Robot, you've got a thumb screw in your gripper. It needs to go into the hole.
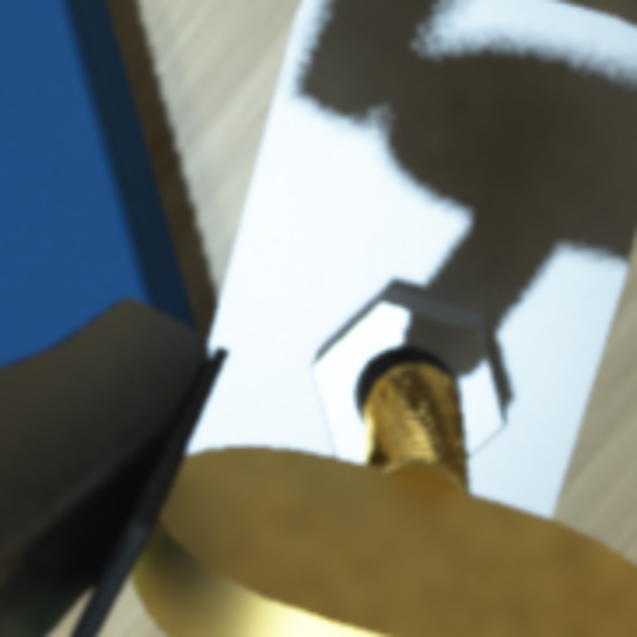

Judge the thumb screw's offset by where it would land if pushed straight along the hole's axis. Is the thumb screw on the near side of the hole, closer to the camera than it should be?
Yes

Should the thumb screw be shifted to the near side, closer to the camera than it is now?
No

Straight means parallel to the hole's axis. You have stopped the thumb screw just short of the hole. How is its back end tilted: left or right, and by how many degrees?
Right, 3.7°

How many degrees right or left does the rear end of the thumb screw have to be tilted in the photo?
3.7° left.

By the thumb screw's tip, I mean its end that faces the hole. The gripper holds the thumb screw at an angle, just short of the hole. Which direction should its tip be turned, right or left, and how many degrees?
Right, 3.7 degrees

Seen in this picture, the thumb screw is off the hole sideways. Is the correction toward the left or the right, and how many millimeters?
Toward the left, 1.1 mm

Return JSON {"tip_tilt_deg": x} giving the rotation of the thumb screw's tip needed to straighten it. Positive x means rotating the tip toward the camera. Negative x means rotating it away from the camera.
{"tip_tilt_deg": 8.1}
